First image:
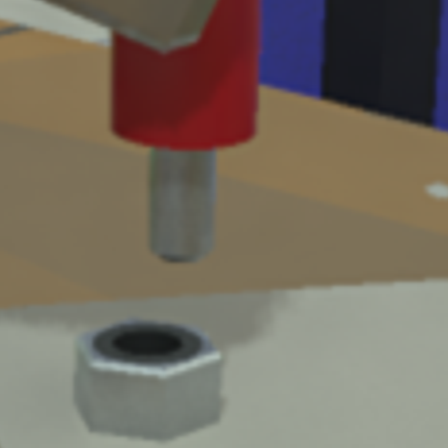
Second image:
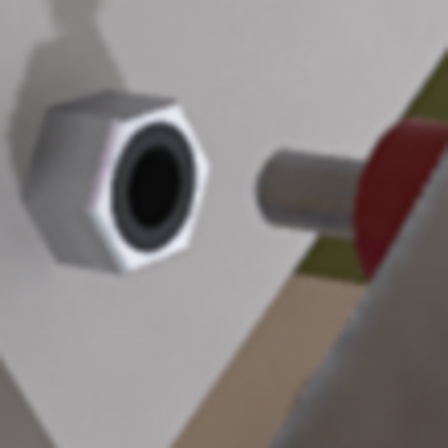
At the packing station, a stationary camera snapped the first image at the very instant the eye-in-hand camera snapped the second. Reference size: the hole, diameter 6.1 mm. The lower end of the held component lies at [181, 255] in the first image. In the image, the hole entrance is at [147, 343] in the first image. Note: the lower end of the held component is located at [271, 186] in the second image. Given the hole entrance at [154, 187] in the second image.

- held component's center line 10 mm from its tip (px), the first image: [183, 140]
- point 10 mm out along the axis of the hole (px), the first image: [149, 232]
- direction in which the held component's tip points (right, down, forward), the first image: [-0.05, 0.91, 0.40]
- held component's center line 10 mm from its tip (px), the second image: [391, 204]
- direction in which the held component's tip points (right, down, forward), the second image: [-0.90, -0.12, 0.42]
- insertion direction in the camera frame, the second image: [-0.90, -0.12, 0.42]
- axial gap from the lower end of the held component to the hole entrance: 8.1 mm
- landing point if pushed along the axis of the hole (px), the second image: [178, 172]
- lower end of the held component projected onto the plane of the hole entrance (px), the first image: [179, 345]

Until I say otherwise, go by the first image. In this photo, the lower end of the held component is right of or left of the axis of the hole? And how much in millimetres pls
2.7 mm right

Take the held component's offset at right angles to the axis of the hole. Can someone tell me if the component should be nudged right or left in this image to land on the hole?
It should be nudged left.

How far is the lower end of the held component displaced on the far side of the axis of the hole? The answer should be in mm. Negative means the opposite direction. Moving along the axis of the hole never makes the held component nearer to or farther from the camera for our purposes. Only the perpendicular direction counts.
-0.3

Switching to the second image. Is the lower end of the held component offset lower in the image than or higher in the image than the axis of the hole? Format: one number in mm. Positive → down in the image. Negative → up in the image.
-1.3
